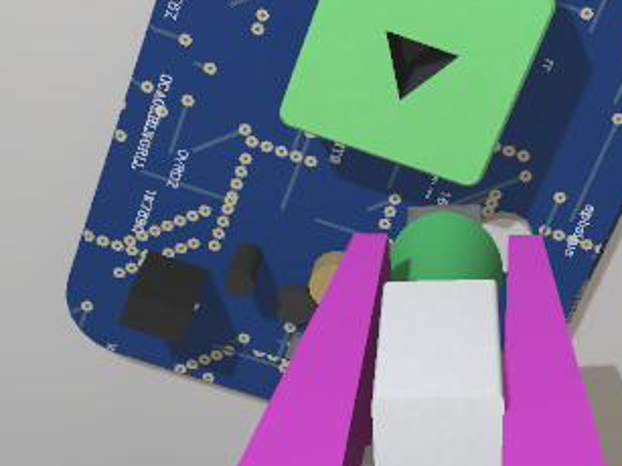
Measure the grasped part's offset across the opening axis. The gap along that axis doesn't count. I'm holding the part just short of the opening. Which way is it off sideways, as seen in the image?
Right.
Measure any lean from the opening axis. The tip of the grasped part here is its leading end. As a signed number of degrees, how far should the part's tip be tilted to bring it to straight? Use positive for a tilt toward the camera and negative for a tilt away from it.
+4°
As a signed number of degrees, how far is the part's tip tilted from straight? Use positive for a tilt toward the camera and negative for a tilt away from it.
-4°
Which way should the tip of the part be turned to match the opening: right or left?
Right
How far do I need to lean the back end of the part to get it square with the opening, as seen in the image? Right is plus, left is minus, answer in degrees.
-2°
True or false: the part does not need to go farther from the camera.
True
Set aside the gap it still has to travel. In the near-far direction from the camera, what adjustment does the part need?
Move it nearer the camera.
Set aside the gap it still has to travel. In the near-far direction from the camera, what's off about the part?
It's too far from the camera.
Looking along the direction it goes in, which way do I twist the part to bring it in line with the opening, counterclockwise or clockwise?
Twist it 22° clockwise.
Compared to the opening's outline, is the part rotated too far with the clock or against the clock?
against
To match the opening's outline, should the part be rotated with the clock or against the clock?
with
